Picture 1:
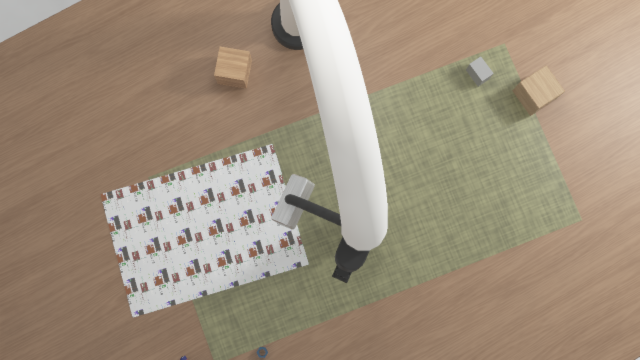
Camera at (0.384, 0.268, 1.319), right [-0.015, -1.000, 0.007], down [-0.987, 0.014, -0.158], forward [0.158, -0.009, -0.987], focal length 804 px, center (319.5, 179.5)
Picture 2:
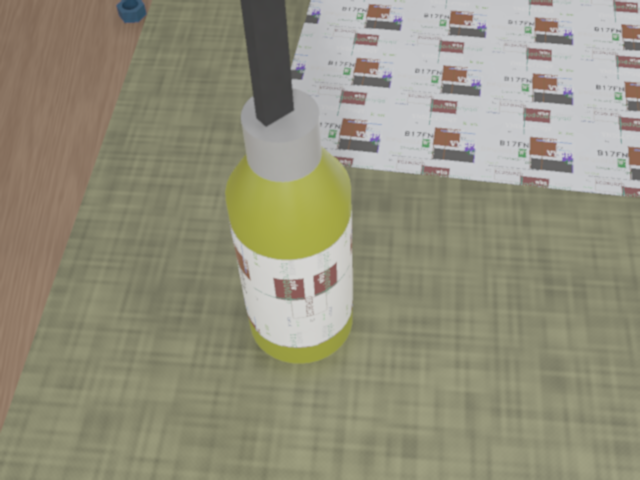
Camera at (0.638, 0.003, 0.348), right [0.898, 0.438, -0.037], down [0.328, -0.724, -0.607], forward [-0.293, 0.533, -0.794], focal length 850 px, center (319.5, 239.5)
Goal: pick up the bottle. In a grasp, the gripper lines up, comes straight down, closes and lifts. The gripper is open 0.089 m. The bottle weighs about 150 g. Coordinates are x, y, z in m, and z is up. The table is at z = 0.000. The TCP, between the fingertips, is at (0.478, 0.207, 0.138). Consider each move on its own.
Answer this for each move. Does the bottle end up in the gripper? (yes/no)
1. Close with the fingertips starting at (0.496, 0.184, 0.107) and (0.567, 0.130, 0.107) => no
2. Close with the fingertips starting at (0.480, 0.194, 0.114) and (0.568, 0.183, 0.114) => yes
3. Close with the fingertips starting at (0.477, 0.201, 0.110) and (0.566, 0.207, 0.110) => no
